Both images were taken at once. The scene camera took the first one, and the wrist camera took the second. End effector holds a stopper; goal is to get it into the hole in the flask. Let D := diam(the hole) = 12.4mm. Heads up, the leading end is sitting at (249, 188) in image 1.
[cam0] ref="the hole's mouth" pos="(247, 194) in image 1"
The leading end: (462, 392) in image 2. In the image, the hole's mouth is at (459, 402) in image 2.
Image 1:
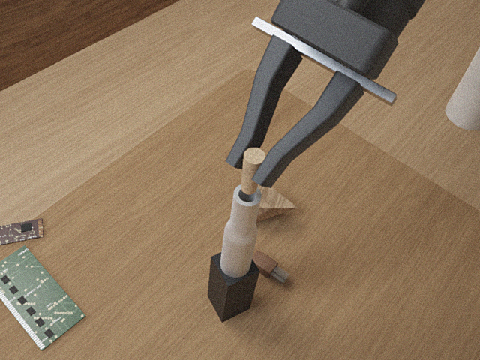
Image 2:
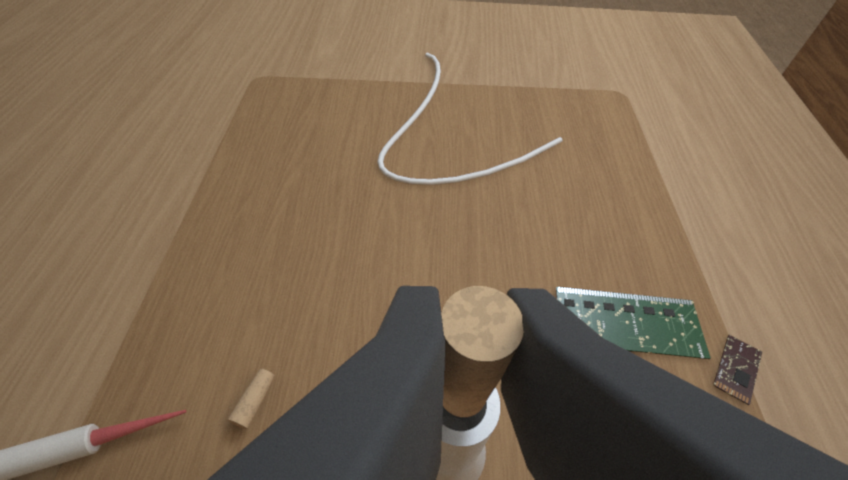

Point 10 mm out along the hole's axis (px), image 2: (463, 387)
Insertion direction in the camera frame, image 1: [-0.10, 0.60, 0.79]
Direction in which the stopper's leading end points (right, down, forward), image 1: [-0.10, 0.60, 0.79]
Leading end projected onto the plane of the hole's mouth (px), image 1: (247, 194)
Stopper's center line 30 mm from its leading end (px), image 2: (480, 328)
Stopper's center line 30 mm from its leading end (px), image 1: (254, 158)
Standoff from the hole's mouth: 7.3 mm
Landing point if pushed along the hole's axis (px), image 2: (459, 402)
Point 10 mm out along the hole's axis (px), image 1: (249, 185)
